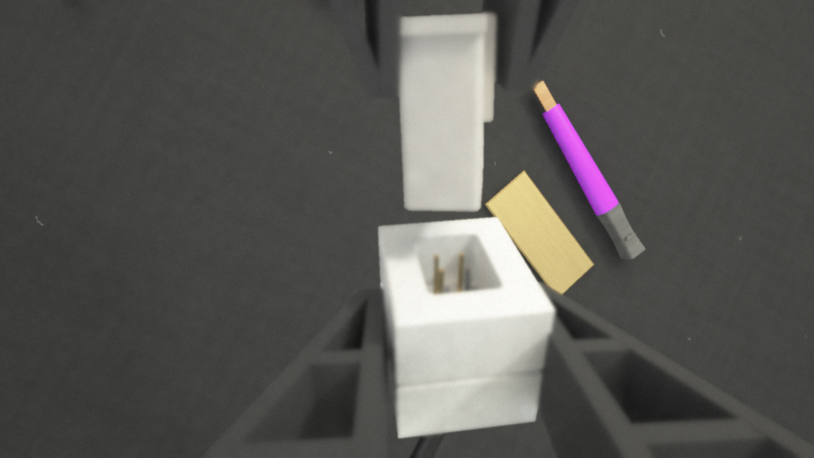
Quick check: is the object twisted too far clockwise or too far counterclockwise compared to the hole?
clockwise
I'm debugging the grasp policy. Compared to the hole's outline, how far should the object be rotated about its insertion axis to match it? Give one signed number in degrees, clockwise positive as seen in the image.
-17°
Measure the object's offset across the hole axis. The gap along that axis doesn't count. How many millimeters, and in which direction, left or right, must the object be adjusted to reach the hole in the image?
1.8 mm, right
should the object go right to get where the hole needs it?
yes
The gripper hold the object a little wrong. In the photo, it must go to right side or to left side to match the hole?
Right side
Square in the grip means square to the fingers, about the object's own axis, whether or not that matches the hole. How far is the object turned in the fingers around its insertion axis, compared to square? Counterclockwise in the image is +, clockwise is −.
-21°
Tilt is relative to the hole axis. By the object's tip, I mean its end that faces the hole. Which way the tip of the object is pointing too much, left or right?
It points too much to the right.
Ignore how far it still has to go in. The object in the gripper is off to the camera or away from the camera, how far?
Away from the camera, 5.3 mm.
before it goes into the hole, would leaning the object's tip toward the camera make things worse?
yes
